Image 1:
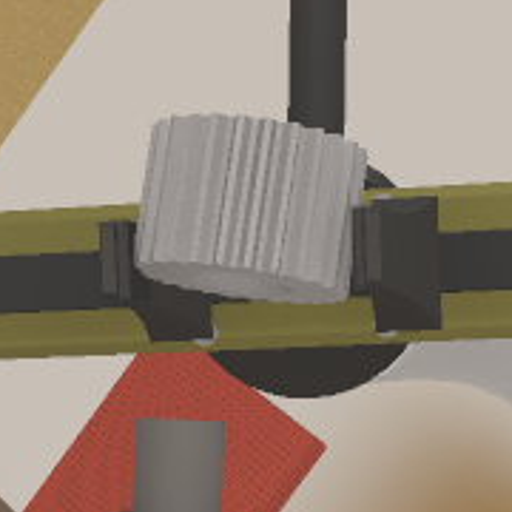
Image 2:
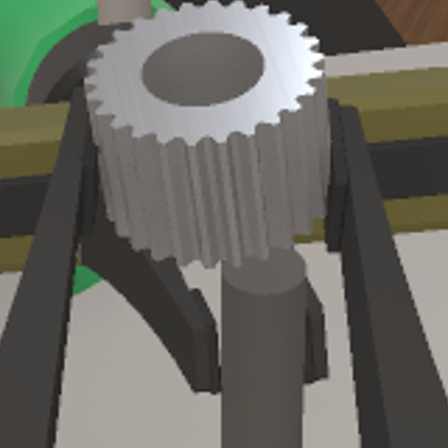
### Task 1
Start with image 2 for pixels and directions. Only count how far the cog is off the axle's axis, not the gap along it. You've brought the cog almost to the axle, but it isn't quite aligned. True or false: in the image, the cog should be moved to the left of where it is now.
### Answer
False

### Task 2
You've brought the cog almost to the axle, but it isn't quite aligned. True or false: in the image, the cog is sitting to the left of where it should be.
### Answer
True

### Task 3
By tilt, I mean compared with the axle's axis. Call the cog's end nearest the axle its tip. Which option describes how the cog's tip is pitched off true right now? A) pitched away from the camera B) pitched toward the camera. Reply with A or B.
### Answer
A

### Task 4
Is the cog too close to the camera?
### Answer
Yes.

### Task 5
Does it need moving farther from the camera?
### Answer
Yes.

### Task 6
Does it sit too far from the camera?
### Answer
No.

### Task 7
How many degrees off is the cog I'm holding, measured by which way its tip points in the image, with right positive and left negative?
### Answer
5.6°

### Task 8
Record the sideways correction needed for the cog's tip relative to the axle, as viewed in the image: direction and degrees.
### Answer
Left, 5.6°
